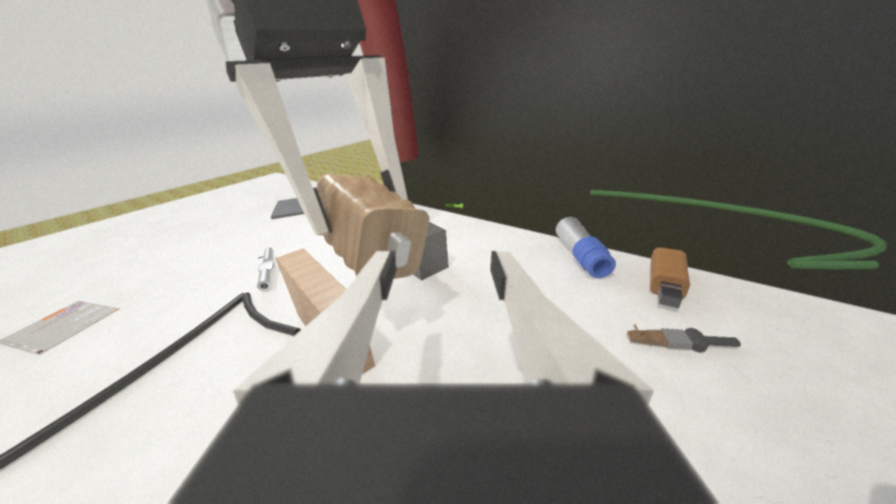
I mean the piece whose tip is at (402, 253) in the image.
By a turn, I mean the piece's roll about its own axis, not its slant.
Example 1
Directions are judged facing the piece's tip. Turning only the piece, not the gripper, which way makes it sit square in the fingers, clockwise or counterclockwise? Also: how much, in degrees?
Counterclockwise, 17 deg

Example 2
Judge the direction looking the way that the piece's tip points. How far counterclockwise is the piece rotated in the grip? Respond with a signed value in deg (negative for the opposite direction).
17

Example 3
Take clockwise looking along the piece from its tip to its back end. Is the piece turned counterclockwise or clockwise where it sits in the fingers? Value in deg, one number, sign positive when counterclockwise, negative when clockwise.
-17

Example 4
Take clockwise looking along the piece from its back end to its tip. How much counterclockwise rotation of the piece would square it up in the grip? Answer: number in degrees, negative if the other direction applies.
-17
